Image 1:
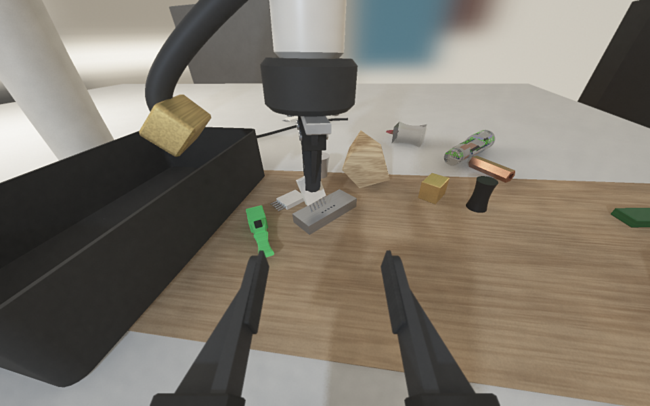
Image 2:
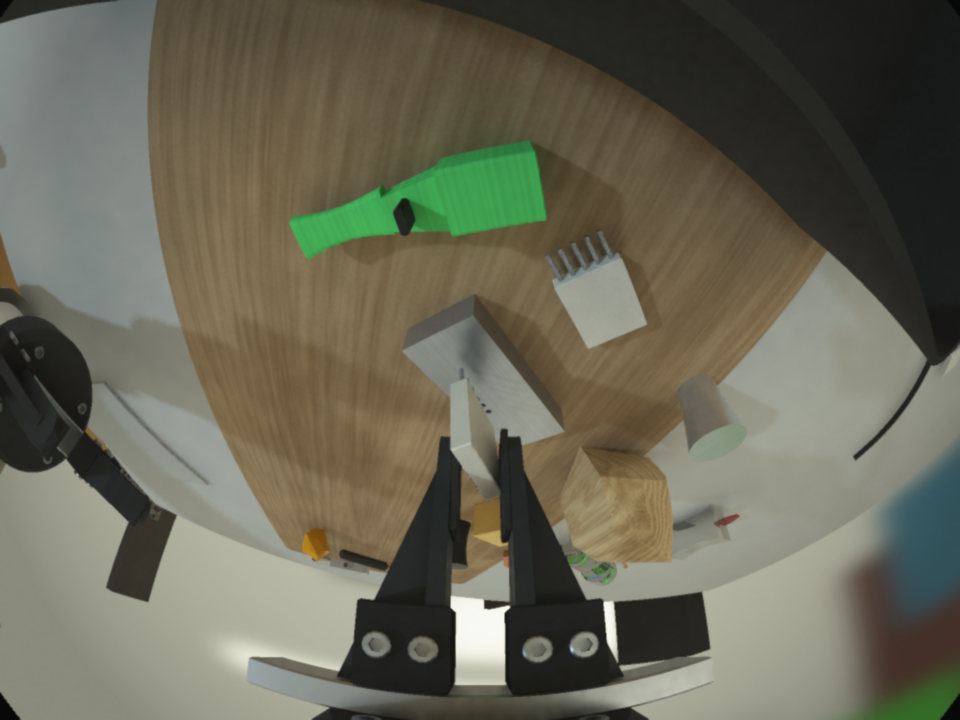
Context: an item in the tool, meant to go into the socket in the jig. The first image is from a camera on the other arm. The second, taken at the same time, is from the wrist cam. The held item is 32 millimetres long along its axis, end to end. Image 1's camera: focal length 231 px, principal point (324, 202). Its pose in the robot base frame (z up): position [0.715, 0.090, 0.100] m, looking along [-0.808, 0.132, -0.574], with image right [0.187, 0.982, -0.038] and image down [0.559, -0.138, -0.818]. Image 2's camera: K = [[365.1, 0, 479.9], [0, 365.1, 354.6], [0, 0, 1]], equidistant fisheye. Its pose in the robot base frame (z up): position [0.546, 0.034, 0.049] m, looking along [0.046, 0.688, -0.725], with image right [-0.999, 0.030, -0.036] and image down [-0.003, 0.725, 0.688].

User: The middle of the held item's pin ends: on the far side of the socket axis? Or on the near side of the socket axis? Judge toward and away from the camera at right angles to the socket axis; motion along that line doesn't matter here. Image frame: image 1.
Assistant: near side

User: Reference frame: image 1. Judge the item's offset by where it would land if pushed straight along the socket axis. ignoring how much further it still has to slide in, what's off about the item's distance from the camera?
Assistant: it's too close

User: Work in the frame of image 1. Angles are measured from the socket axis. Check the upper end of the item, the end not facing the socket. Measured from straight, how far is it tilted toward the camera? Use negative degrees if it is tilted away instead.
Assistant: -4.1°

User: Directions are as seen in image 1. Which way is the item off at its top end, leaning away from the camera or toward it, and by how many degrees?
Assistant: Away from the camera, 4.1°

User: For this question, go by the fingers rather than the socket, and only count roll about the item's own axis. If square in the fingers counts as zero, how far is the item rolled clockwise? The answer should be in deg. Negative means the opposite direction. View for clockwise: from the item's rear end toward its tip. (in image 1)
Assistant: -22.7

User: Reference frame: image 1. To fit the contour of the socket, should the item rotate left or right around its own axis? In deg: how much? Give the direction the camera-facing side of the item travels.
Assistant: right, 9.9 deg

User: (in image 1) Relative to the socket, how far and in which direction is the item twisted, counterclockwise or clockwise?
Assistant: It's twisted 9.9° clockwise.

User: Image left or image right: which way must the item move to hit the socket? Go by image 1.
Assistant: Image right
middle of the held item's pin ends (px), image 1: (318, 207)
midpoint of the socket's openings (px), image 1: (328, 208)
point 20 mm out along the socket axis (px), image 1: (327, 189)
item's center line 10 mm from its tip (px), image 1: (315, 198)
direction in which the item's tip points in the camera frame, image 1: [0.29, 0.82, 0.50]
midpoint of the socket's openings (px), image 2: (476, 399)
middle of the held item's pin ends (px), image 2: (471, 389)
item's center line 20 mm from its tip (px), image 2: (475, 436)
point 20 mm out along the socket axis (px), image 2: (473, 456)
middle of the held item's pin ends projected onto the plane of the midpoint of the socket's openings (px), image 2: (472, 380)
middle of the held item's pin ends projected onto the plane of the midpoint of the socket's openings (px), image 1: (319, 210)

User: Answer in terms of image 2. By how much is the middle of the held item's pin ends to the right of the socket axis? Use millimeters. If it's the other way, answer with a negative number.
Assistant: -1.7

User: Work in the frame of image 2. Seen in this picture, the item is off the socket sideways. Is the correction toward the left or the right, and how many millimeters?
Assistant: Toward the right, 1.7 mm
